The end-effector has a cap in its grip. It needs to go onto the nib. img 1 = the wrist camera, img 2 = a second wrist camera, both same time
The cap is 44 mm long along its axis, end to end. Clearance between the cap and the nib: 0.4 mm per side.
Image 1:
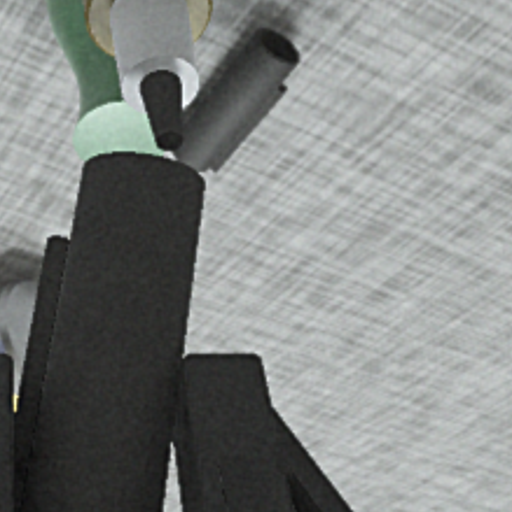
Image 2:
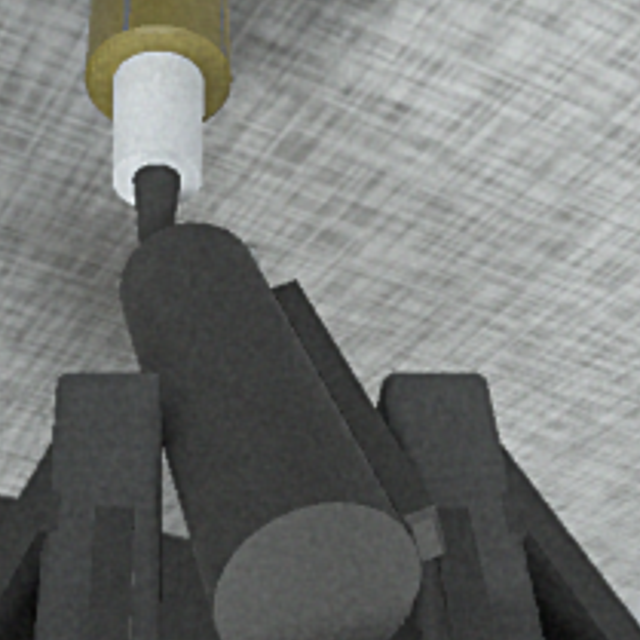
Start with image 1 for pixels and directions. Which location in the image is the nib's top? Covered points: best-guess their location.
[169, 141]

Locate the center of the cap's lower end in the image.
[143, 174]

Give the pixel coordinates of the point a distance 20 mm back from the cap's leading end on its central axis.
[117, 345]

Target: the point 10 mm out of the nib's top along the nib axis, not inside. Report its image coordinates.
[179, 204]

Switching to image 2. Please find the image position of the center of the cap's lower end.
[188, 285]

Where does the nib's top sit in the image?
[155, 252]

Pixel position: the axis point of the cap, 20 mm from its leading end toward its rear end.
[234, 393]

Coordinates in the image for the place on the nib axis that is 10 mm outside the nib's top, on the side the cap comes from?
[154, 332]

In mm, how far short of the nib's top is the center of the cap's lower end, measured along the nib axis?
4.8 mm

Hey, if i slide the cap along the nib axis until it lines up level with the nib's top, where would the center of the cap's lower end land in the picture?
[188, 248]

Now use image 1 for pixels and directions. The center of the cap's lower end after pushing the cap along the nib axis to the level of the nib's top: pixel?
[140, 145]

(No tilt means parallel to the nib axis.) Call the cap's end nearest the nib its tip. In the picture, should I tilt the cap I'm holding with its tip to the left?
Yes

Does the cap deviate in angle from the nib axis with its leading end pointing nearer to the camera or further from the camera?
Nearer

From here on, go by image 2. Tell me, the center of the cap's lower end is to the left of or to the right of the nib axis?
Right

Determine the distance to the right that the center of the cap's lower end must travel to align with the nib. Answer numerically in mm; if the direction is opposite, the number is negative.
-3.4
